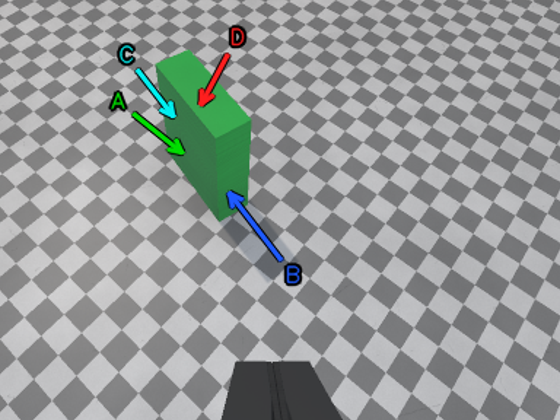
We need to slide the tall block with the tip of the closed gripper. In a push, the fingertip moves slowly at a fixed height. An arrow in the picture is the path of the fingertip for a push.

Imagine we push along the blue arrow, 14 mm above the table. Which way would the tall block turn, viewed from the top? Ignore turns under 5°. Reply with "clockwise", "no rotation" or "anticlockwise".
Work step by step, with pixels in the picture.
The push goes from (280, 259) to (230, 193).
In the picture, it goes mostly up.
The center of mass is at (204, 139). Projected to the push's height, it's at (206, 166).
The push's line passes through the center of mass.
Pushing up, through the center of mass, slides it with almost no turn.
Answer: no rotation
